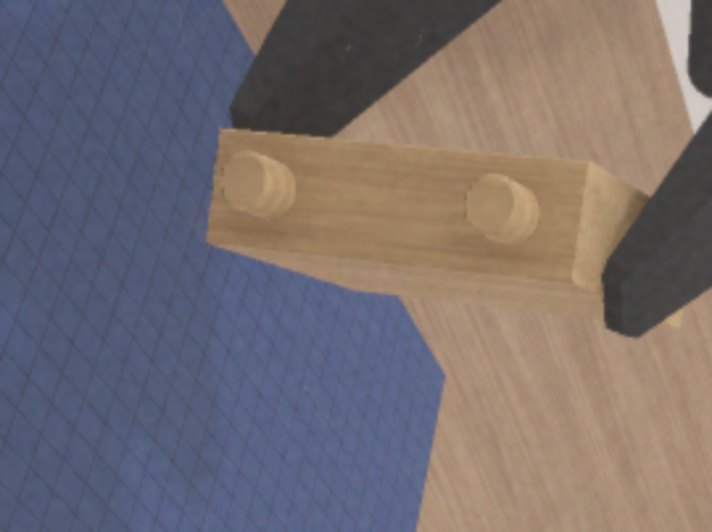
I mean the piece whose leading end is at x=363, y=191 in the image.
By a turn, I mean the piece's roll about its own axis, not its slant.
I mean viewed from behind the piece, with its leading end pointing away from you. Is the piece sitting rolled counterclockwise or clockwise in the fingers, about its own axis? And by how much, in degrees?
Clockwise, 15°
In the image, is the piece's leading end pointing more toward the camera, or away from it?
Toward
